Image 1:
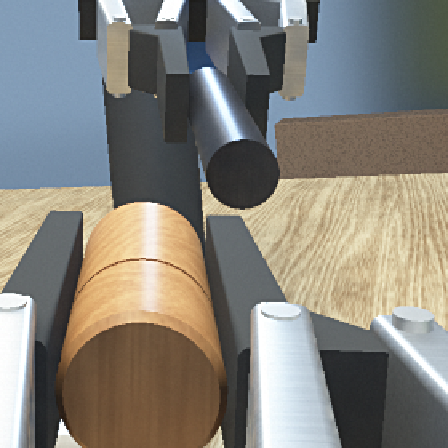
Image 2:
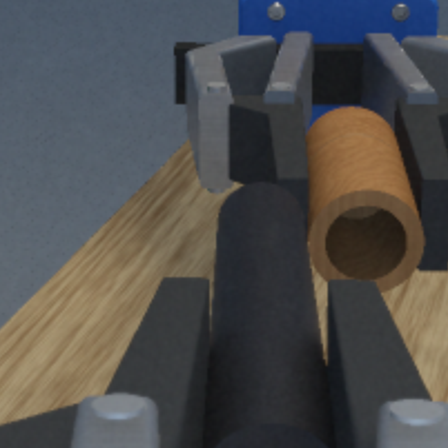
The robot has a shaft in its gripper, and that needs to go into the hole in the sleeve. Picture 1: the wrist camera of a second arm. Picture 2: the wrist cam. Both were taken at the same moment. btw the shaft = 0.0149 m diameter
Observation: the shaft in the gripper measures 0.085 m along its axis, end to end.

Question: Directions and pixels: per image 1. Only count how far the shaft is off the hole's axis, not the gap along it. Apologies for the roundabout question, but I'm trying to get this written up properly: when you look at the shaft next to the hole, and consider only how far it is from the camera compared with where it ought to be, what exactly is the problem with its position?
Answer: It's too close to the camera
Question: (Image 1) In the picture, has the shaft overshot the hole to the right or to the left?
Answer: It has overshot to the right.
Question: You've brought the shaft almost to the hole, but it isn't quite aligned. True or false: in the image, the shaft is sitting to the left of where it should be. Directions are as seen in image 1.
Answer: False
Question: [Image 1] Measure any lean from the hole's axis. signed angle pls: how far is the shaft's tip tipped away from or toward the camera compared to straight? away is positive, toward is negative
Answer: +4°
